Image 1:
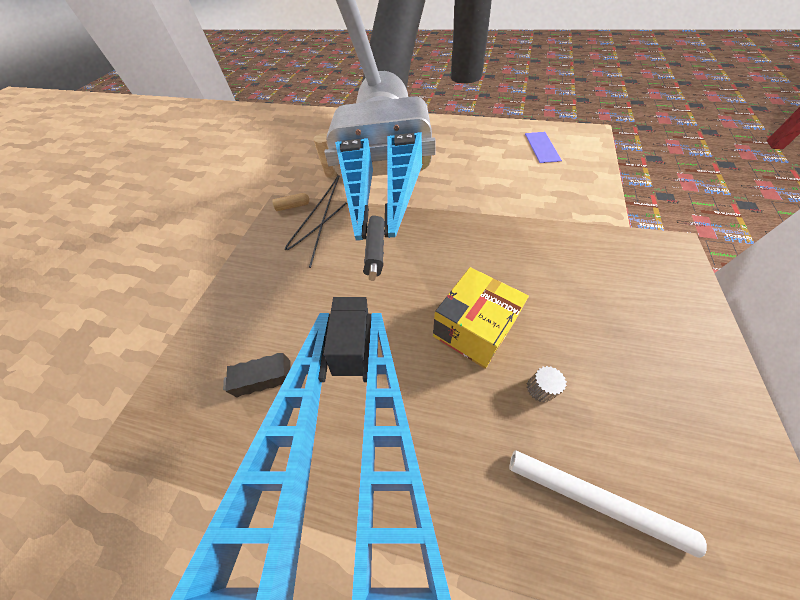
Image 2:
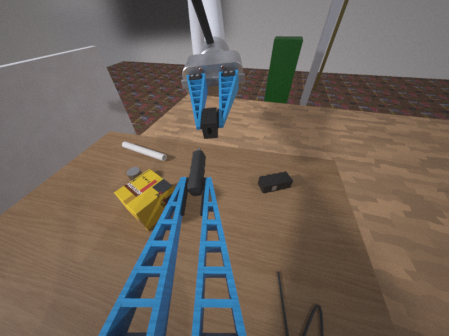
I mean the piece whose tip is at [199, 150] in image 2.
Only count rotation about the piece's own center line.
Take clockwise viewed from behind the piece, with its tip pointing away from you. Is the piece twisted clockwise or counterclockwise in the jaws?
counterclockwise

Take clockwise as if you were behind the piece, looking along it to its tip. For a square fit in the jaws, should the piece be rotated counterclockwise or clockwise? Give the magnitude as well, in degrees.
clockwise, 19.3°

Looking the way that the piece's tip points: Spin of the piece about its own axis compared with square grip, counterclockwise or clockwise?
counterclockwise
